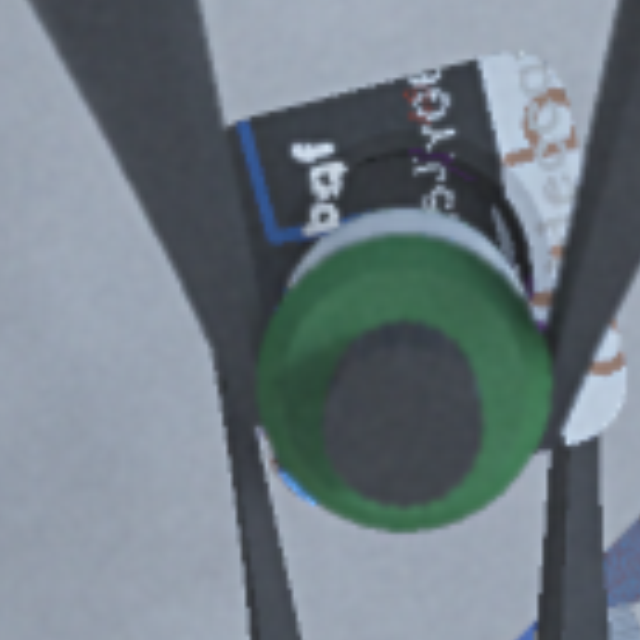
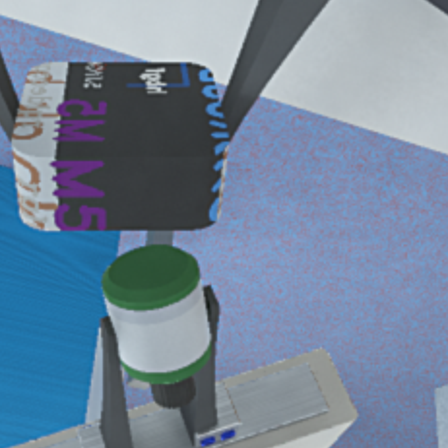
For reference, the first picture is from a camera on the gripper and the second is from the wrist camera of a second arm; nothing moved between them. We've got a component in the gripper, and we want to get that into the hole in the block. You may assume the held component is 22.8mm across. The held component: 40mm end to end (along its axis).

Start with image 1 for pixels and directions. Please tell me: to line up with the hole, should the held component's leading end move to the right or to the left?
right
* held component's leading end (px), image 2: (148, 266)
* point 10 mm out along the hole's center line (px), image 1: (433, 270)
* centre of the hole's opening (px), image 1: (417, 276)
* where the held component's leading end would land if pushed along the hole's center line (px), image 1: (372, 339)

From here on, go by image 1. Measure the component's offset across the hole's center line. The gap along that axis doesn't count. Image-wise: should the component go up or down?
Up

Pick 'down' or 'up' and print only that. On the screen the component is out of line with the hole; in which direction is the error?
down
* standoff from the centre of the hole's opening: 22 mm
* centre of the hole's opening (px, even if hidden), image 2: (120, 171)
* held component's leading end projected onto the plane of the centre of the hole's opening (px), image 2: (151, 184)
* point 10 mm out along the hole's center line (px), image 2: (120, 209)

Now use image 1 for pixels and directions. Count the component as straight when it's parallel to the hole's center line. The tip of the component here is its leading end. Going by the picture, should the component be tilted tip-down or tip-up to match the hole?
tip-down

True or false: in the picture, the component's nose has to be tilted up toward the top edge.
False
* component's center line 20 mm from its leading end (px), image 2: (162, 334)

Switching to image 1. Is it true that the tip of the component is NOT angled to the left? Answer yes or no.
yes

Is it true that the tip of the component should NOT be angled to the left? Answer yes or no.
no
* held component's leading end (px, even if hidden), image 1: (404, 335)

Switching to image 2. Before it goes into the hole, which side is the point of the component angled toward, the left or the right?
It's angled toward the left.

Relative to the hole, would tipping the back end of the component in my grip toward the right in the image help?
No
